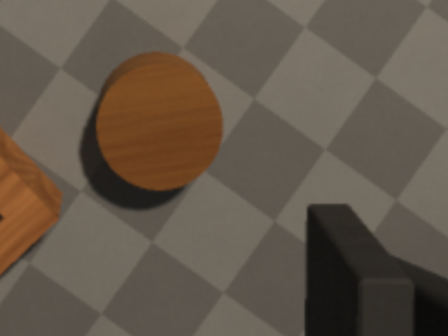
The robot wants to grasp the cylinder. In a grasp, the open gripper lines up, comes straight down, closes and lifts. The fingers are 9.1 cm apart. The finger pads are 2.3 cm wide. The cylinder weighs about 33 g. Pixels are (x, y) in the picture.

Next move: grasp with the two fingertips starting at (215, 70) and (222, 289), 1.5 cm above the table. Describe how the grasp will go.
A finger hits the cylinder on the way in.
